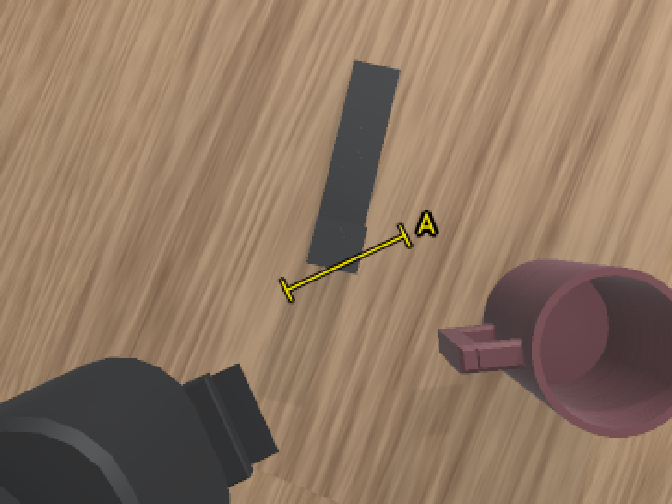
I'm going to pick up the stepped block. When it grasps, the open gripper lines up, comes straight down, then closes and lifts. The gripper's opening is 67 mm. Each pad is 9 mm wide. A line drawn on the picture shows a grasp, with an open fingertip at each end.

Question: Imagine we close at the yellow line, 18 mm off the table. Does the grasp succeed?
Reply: No.
